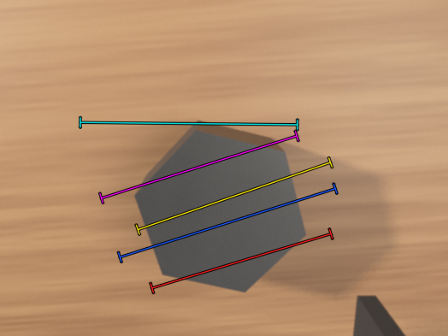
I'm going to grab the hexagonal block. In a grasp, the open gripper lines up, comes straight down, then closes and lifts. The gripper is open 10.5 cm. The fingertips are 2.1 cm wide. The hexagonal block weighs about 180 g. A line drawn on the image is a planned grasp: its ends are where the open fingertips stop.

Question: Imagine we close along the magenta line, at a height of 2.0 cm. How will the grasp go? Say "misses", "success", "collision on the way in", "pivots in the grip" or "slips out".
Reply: success
